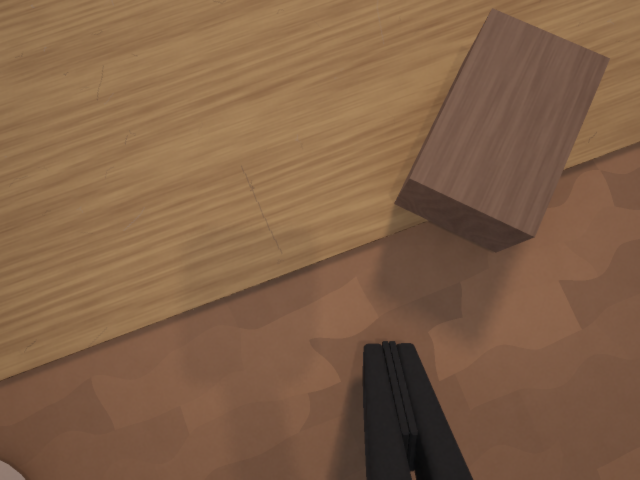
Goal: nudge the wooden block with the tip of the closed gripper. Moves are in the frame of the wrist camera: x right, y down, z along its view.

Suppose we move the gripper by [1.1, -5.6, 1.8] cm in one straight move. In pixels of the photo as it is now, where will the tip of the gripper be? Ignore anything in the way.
[408, 192]

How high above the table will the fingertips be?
-0.2 cm

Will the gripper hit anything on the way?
Yes.
